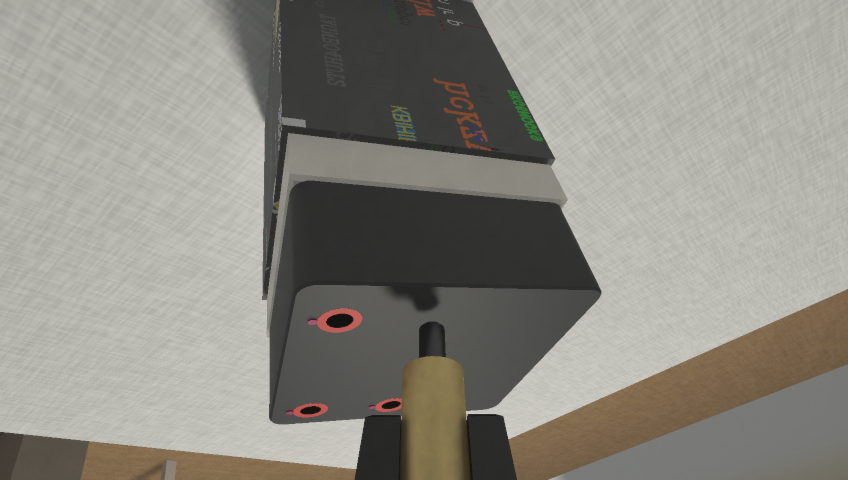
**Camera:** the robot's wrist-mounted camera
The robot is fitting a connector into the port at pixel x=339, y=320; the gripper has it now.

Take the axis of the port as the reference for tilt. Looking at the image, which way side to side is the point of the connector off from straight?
Right
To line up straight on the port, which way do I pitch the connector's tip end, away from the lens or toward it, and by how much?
Toward the lens, 5.2°
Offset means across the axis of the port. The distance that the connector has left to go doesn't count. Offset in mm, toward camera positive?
-3 mm
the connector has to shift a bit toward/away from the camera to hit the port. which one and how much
toward, 3 mm
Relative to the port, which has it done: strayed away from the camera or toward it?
away
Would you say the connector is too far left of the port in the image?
No
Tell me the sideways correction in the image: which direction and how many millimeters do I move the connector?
Left, 19 mm
